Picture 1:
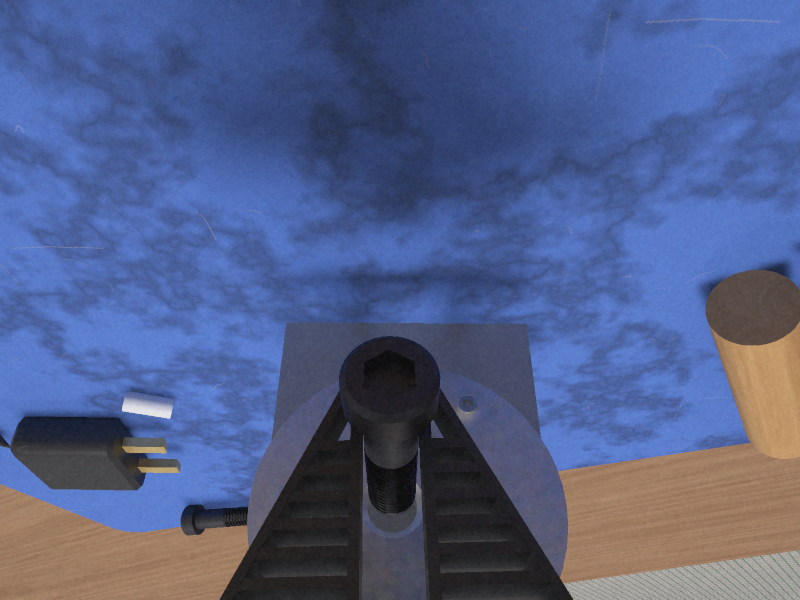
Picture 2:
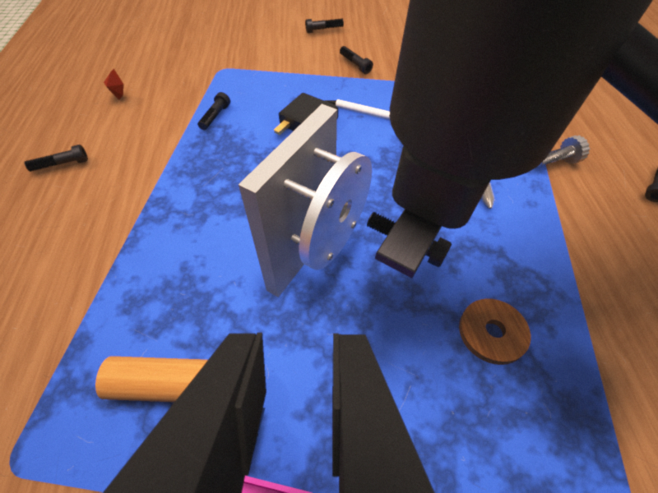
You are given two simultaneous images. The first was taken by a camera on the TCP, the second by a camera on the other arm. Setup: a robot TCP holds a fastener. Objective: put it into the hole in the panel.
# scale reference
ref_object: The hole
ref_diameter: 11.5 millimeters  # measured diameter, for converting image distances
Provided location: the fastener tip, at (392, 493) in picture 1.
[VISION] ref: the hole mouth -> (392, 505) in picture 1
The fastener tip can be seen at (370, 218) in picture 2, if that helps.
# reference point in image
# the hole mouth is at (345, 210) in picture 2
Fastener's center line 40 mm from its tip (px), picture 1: (390, 397)
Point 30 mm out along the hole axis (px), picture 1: (390, 453)
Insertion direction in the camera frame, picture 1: [0.00, 0.58, 0.81]
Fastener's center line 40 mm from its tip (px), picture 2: (434, 249)
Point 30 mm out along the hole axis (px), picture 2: (390, 231)
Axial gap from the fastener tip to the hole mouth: 17 mm
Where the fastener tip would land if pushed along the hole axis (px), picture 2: (345, 207)
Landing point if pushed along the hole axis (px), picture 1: (392, 519)
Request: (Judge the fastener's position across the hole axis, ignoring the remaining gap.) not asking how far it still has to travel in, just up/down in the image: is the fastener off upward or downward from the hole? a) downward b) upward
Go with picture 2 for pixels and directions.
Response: b
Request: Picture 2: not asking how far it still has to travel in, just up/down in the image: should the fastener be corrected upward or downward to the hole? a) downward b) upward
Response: a
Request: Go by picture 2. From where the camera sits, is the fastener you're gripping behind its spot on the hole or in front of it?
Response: In front
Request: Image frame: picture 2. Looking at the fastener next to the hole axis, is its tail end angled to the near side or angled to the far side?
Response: Far side
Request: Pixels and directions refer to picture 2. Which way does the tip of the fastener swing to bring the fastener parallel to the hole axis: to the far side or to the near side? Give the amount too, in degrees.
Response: Far side, 2 deg
